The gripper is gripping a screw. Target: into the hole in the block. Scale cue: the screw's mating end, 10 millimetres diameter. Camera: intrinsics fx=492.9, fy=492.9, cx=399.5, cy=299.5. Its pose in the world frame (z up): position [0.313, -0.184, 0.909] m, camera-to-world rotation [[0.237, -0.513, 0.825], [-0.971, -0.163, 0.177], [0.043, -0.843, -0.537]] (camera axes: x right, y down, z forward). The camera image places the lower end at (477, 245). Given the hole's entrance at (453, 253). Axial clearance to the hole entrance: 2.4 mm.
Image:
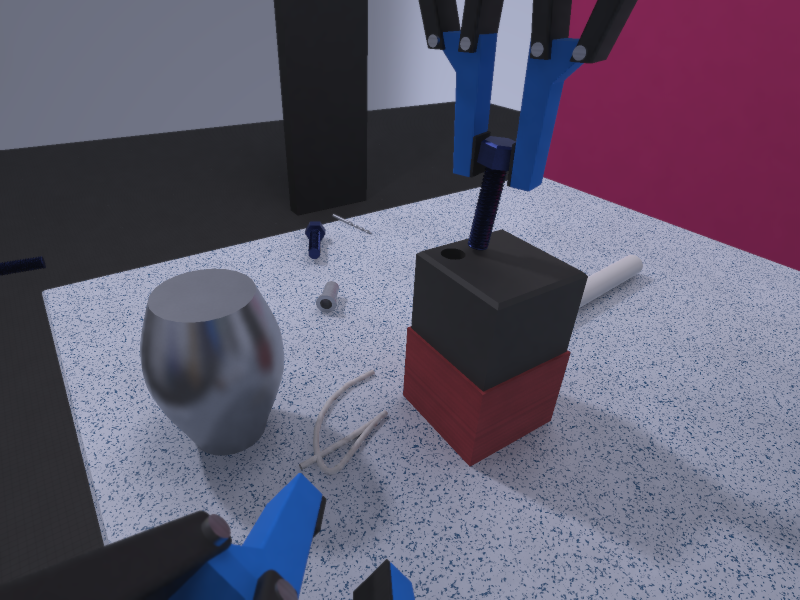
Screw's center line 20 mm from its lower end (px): (487, 206)
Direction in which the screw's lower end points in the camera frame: [-0.13, 0.83, 0.54]
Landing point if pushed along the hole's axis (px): (477, 250)
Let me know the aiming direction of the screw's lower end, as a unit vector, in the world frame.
[-0.01, 0.09, -1.00]
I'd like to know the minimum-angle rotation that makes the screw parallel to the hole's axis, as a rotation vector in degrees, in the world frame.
[-5, -1, 0]
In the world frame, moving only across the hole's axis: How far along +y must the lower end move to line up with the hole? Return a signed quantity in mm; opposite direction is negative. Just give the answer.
+10.3
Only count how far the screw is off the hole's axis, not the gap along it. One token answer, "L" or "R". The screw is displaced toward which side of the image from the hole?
R
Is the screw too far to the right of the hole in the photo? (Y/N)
Y
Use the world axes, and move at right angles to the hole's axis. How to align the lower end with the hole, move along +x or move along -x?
-x
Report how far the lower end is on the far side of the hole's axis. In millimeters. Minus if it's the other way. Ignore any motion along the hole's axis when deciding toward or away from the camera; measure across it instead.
+6.5
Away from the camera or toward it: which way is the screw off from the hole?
away
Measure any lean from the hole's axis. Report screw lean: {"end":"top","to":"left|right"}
{"end":"top","to":"right"}
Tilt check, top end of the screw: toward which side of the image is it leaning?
Right
